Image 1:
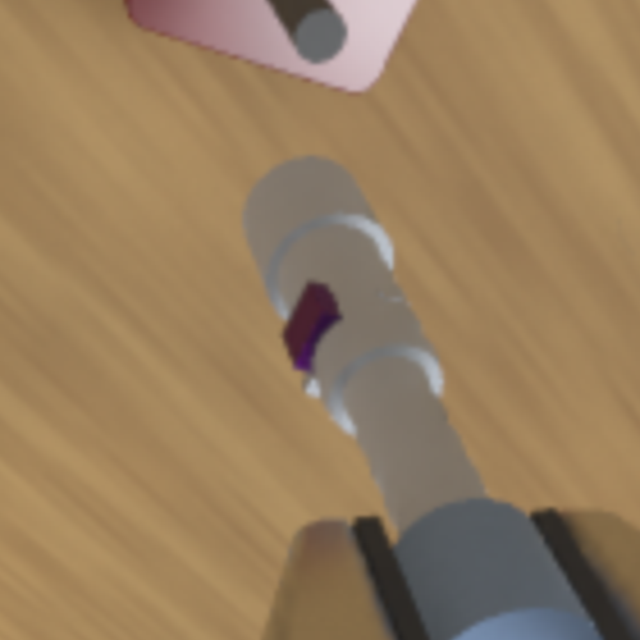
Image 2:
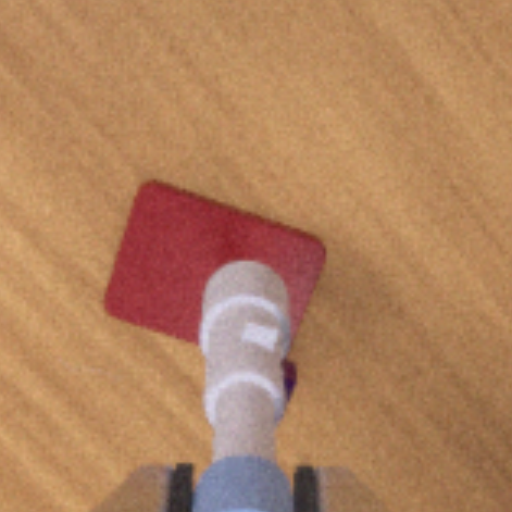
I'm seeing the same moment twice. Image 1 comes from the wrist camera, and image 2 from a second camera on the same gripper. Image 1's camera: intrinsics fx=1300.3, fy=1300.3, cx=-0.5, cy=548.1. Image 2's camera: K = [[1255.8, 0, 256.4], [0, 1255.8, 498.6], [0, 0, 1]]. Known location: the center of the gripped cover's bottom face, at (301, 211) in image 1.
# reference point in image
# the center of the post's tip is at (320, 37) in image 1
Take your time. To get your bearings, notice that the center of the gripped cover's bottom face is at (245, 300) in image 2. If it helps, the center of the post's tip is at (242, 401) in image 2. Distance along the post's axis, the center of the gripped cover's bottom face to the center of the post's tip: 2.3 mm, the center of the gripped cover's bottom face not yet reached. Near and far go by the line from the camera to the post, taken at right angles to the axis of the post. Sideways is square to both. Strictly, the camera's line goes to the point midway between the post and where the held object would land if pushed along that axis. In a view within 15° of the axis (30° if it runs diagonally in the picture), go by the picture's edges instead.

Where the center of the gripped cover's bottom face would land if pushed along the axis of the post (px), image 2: (245, 295)
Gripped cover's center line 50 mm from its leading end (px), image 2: (244, 450)
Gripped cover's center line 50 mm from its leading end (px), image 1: (421, 469)
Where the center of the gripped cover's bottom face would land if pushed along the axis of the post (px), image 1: (296, 202)
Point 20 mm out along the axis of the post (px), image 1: (366, 107)
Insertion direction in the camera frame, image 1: [-0.03, -0.64, 0.77]
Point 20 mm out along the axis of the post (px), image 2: (241, 458)
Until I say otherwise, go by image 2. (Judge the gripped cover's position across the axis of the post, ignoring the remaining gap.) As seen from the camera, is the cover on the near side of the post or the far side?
near
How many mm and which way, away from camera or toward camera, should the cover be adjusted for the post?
18.8 mm away from the camera.
